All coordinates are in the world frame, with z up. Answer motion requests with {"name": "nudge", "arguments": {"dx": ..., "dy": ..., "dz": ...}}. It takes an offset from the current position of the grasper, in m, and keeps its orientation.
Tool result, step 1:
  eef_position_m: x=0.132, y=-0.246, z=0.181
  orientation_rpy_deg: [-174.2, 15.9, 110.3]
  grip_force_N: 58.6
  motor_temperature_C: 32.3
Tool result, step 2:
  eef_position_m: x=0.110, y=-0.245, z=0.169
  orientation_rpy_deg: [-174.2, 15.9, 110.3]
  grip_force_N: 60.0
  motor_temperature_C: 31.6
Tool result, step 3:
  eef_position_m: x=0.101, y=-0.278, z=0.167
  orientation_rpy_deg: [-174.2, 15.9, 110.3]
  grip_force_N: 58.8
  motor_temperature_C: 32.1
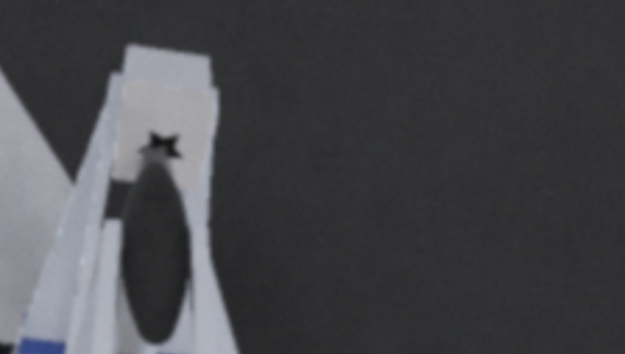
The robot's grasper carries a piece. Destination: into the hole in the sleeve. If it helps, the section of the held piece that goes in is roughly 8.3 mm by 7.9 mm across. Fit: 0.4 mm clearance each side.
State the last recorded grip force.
58.8 N
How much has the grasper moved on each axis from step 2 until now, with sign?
x=-0.009, y=-0.033, z=-0.002
